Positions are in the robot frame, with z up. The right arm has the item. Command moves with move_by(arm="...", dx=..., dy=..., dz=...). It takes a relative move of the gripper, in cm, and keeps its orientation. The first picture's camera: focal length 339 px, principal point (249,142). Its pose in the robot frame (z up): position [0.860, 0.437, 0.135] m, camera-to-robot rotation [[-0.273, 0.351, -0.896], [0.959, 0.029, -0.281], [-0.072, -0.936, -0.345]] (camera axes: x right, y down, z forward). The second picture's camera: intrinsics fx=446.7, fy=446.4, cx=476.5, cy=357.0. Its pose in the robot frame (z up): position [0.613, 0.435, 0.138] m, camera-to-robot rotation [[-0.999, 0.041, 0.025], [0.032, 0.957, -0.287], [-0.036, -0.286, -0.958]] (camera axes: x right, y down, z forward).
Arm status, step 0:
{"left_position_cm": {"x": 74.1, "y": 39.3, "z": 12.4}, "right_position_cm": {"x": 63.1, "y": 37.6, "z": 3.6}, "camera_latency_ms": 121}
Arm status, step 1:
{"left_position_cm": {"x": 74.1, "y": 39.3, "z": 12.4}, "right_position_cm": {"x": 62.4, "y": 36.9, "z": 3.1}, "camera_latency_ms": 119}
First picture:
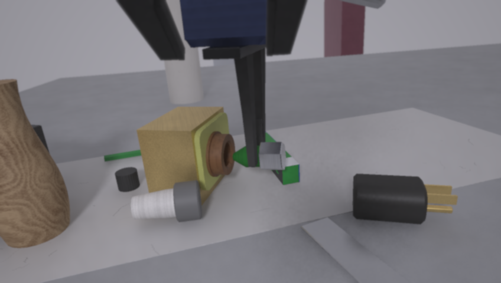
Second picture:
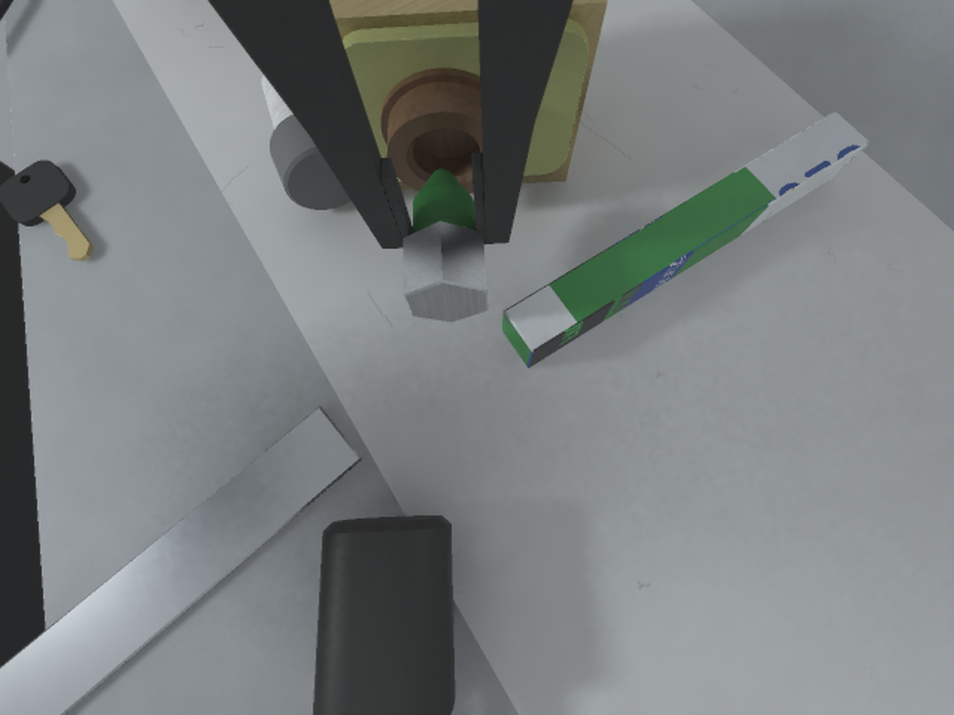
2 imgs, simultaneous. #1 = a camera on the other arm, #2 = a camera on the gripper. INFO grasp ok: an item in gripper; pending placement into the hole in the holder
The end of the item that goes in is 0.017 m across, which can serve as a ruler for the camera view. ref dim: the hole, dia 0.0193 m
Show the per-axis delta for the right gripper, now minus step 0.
{"x": -0.7, "y": -0.7, "z": -0.5}
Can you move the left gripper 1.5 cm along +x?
move_by(arm="left", dx=1.5, dy=0.0, dz=0.0)
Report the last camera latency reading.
119 ms
